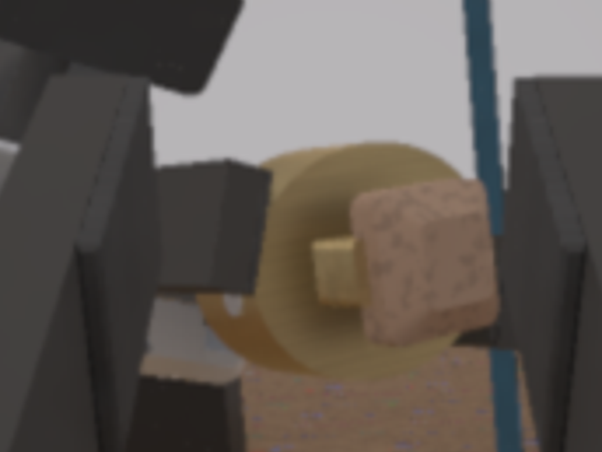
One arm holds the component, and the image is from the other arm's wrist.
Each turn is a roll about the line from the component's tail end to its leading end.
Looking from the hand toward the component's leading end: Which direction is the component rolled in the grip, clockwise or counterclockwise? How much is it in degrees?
Clockwise, 19°
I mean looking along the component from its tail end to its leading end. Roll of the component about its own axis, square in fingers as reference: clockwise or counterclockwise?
Clockwise
